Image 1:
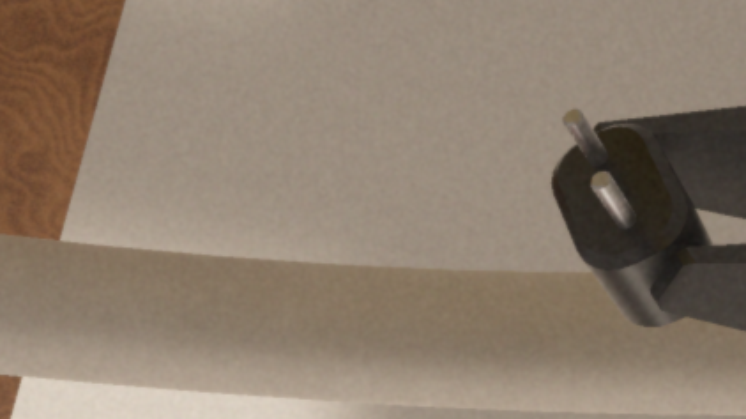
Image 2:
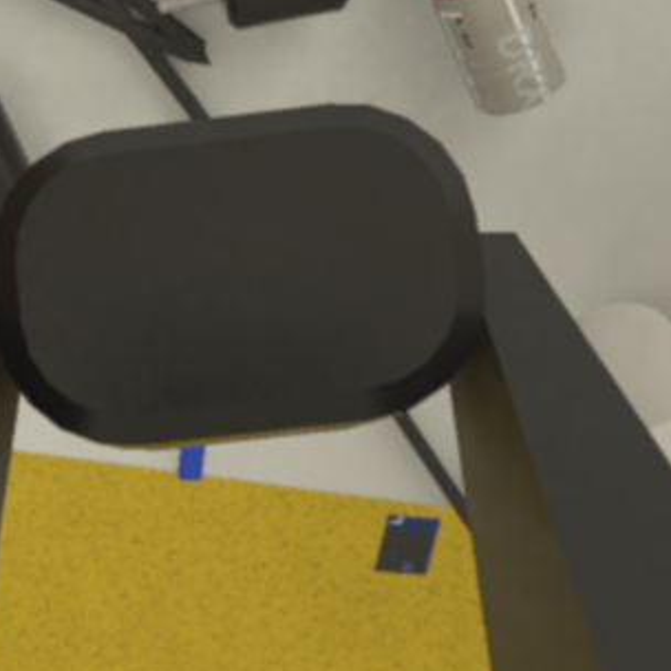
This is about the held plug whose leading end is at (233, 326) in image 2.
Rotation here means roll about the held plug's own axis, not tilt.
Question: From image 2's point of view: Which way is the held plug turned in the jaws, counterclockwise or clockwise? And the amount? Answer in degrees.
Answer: counterclockwise, 7°
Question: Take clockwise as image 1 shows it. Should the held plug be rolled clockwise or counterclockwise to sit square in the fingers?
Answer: counterclockwise
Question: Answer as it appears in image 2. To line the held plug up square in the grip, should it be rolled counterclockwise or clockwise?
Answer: clockwise
